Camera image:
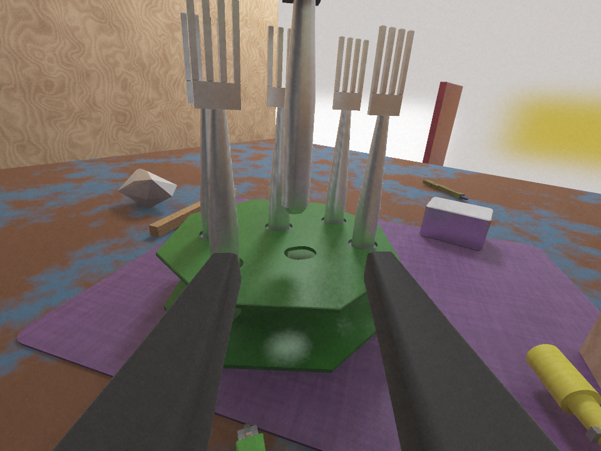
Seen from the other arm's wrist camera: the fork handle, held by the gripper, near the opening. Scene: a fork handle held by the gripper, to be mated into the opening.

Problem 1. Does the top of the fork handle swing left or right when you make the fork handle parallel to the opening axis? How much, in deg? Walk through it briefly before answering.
Leading end at (295, 211)
50 mm back along its center line: (299, 109)
If it were straight, that would be at (300, 109)
The difference has a component of 1.1 px left
At about 2.2 px/mm, that's 1.1 / 2.2 = 0.5 mm
Its top leans asin(0.5 / 50) = 1° that way, so its leading end points right
Final answer: 1 deg right

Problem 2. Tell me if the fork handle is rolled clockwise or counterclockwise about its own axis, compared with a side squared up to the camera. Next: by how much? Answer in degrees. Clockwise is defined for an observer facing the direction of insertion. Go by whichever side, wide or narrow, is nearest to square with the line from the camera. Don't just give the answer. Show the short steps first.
Across its leading end, its midline runs from (287, 212) to (302, 210)
Square to the camera, that would run from (286, 211) to (303, 212)
So it's rolled about 23° counterclockwise
Final answer: 23 deg counterclockwise

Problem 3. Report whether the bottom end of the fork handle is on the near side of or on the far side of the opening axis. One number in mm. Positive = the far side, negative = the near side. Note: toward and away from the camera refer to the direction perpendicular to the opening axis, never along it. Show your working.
Leading end at (295, 211), opening at (300, 252)
Gap along the axis ≈ 24.7 mm
Pushed straight in, it lands at (292, 253)
Its miss has a component of 1.2 px to the near side
Scale that way ≈ 0.88 px/mm
Offset = 1.2 / 0.88 = 1.4 mm
Final answer: -1.4

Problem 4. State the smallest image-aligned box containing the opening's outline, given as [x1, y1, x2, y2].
[284, 246, 316, 259]

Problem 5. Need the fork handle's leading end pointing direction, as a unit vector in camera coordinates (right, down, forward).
[-0.05, 0.92, 0.40]

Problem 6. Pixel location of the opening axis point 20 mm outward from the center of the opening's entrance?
(302, 219)

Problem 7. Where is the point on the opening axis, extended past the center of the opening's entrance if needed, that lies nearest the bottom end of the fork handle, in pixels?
(303, 211)
